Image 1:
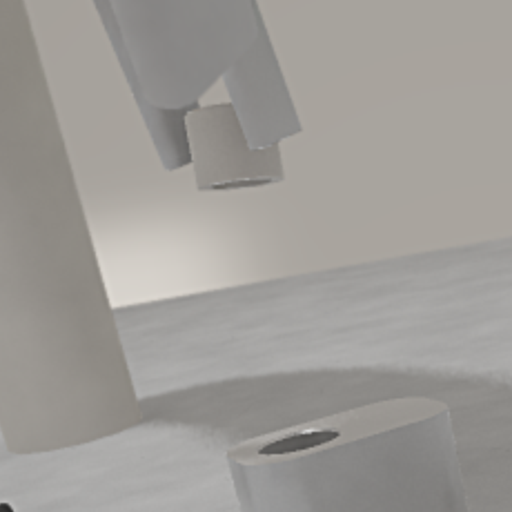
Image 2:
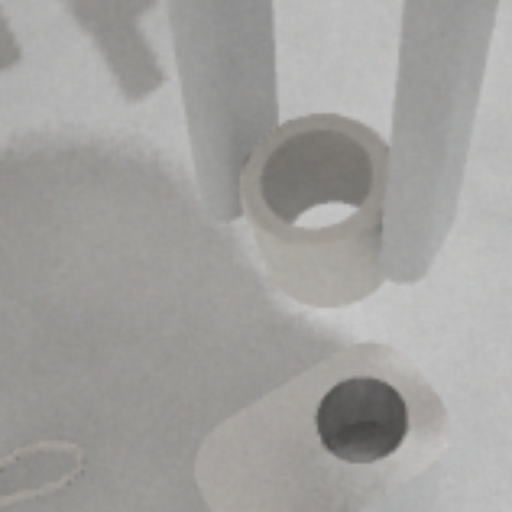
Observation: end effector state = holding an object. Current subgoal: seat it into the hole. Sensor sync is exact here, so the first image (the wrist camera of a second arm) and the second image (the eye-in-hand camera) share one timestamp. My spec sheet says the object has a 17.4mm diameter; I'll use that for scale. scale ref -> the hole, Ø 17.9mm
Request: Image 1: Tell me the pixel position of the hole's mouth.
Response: [298, 440]
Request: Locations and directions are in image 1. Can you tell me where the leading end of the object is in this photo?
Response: [241, 184]
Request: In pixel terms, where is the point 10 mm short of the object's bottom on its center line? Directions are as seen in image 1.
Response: [232, 133]
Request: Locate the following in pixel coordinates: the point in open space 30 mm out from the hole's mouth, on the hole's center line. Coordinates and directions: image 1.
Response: [265, 305]
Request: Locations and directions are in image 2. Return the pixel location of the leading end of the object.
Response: [331, 245]
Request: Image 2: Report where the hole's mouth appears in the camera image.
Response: [361, 417]
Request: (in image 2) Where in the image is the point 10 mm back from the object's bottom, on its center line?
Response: [321, 200]
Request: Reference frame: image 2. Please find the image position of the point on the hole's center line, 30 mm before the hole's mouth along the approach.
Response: [353, 345]
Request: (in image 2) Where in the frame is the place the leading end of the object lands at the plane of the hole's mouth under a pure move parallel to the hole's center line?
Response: [354, 411]
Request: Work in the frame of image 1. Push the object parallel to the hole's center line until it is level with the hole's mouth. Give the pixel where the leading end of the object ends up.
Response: [303, 441]
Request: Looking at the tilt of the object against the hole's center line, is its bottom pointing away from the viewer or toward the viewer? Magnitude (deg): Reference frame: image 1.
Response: Toward, 5 deg
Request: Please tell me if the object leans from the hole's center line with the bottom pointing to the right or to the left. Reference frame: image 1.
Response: Left
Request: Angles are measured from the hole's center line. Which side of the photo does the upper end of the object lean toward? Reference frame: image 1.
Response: The right.
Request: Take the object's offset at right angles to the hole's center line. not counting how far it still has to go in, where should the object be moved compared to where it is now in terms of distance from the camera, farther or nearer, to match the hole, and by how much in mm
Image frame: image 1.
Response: farther, 1.6 mm
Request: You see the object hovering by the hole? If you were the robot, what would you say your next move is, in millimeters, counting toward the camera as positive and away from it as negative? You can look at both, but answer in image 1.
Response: -1.6 mm
